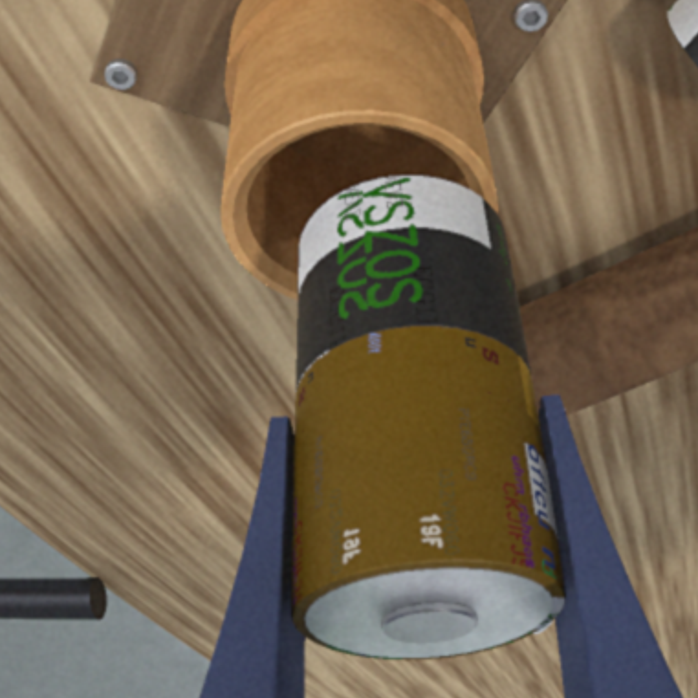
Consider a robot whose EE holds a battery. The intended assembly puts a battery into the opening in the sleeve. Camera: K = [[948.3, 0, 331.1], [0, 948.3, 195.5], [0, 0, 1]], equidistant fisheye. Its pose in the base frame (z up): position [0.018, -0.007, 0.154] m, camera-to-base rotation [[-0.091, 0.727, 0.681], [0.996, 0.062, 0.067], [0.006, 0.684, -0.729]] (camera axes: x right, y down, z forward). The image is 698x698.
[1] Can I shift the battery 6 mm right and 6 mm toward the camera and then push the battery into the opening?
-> Not yet. That move goes the wrong way. Shift the battery 6 mm left and 6 mm toward the camera. Then push it straight in.
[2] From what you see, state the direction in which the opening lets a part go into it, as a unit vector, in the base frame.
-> [0.00, 0.00, -1.00]
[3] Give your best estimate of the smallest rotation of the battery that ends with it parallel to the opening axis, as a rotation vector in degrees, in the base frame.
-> [0, 0, 0]
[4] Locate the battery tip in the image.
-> [403, 251]
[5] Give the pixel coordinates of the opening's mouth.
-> [359, 221]
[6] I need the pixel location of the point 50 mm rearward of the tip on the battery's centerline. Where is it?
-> [424, 538]
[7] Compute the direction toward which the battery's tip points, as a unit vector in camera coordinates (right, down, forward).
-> [-0.01, -0.68, 0.73]
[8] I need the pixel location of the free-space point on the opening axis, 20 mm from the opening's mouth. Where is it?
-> [363, 322]
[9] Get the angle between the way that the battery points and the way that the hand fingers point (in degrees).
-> 0 deg
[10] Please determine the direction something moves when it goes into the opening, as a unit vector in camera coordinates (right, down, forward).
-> [-0.01, -0.68, 0.73]
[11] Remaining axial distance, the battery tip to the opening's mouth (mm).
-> 1 mm
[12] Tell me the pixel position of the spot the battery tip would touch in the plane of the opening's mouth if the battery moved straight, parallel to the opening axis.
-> [402, 246]
